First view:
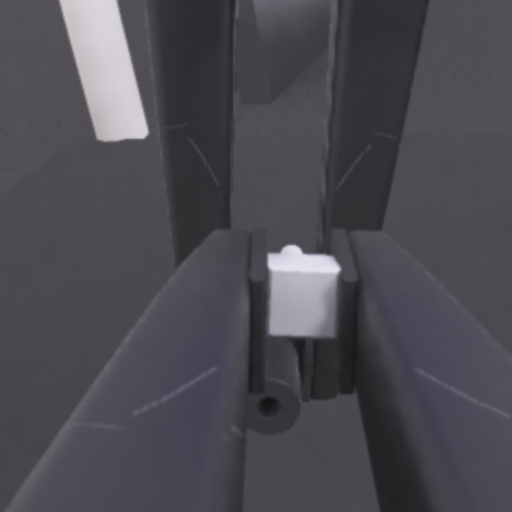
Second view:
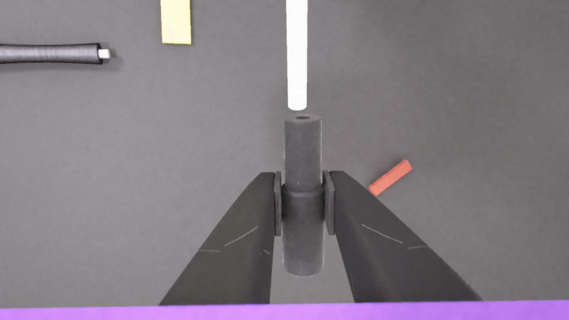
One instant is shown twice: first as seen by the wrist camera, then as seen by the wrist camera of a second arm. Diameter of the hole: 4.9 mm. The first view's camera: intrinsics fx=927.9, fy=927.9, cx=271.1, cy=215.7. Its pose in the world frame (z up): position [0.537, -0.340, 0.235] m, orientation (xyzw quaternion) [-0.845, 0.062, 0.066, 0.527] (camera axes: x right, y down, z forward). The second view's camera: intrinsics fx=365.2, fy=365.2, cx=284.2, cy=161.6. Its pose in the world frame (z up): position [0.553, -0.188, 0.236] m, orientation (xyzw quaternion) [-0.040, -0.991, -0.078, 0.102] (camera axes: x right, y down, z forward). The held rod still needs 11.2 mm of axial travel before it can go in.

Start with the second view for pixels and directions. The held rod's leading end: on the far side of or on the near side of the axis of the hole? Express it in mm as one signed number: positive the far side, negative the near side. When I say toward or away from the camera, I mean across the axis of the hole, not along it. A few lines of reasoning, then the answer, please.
The second view: leading end at (297, 107), hole at (302, 117)
The first view: leading end at (291, 256), hole at (269, 407)
Let g be the gap along the axis, d the offset away from the second view's camera, and s the offset to the right in the second view
s ≈ -1.4 mm
In the second view it looks 2.5 mm out along the axis: 0.97 g + 0.23 d = 2.5
In the first view it looks -28.0 mm out along the axis: 0.46 g + 0.89 d - 0.07 s = -28.0
Solving: g = 11.5 mm, d = -37.5 mm
Final answer: -37.5
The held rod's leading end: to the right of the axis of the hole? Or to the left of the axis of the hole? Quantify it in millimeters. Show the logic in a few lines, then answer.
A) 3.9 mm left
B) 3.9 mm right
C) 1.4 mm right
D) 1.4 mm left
Leading end at (297, 107), hole at (302, 117)
Gap along the axis ≈ 11.2 mm
Pushed straight in, it lands at (297, 152)
Its miss has a component of 4.7 px left
Scale that way ≈ 3.39 px/mm
Offset = 4.7 / 3.39 = 1.4 mm
Final answer: D
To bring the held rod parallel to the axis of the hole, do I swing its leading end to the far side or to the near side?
near side
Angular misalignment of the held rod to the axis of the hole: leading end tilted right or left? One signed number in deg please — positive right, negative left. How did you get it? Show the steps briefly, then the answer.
Leading end at (297, 107)
20 mm back along its center line: (296, 17)
If it were straight, that would be at (296, 16)
The difference has a component of 0.7 px right
At about 4.68 px/mm, that's 0.7 / 4.68 = 0.1 mm
Its rear end leans asin(0.1 / 20) = 0° that way
Final answer: 0
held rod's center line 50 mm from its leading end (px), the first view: (302, 302)
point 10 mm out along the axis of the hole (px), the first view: (269, 431)
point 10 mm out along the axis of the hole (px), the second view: (302, 88)
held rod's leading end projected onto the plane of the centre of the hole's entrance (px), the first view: (290, 239)
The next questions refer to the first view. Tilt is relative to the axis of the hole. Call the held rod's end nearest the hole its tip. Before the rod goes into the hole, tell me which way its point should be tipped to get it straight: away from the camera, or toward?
Toward
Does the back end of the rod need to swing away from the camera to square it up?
Yes
